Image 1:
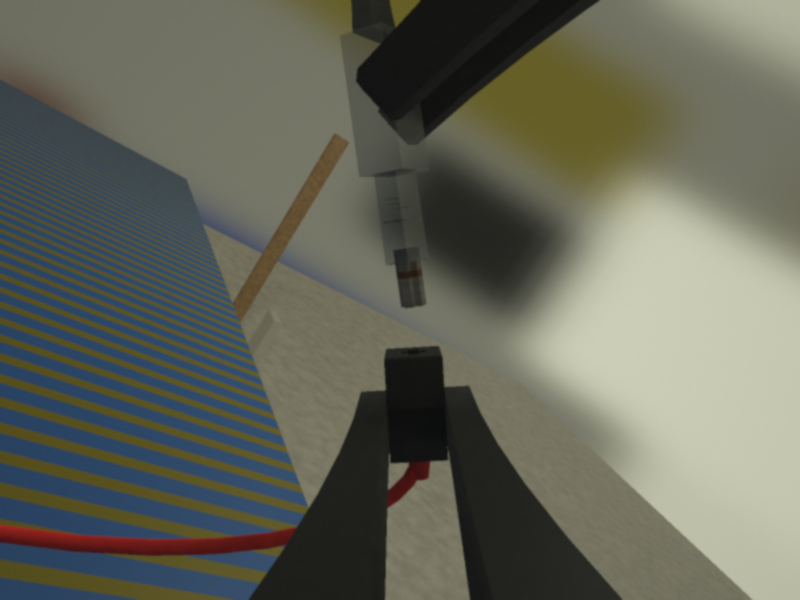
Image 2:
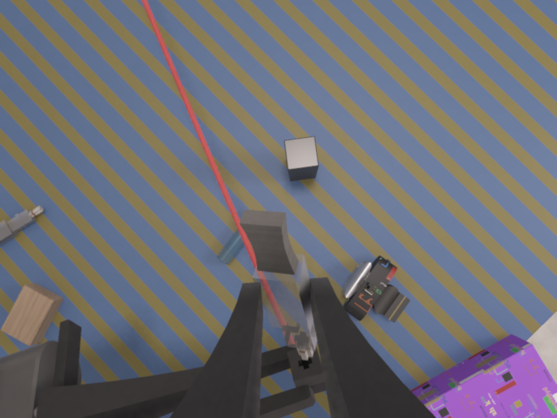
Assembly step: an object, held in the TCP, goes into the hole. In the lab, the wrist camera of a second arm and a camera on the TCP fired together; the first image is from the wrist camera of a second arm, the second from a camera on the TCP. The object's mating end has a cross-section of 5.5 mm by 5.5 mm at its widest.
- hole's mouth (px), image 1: x=412, y=351
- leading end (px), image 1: x=413, y=306
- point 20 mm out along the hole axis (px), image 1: x=407, y=265
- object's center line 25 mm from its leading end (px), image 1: x=398, y=198
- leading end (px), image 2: x=306, y=353
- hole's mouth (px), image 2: x=304, y=361
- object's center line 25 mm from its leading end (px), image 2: x=296, y=323
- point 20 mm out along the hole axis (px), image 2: x=299, y=343
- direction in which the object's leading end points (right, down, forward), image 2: [0.19, 0.67, 0.72]
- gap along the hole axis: 10.4 mm
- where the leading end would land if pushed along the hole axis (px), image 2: x=308, y=362
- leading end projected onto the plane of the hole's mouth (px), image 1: x=416, y=350
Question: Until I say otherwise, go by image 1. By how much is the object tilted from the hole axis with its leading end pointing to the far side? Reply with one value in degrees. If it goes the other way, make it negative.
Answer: 0.9
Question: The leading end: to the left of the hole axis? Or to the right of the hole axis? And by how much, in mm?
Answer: 0.8 mm right
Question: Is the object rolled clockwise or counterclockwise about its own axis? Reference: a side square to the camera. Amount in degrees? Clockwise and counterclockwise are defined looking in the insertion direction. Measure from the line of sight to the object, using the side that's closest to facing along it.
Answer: 27.0° clockwise
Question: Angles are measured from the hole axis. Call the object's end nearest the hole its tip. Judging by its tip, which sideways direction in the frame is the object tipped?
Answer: Right
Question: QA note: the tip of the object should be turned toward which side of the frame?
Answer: Left
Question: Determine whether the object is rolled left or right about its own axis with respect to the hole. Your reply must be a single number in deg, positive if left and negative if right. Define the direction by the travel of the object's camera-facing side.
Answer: 26.8
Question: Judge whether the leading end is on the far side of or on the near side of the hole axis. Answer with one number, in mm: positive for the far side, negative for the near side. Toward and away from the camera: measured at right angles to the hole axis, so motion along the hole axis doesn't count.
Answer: 1.6
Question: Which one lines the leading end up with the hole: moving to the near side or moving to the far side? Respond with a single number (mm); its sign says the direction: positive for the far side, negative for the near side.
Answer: -1.6
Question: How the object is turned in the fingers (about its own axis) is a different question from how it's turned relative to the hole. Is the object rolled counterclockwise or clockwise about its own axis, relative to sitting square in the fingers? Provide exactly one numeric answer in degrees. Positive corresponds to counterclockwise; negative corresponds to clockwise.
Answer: -17.7
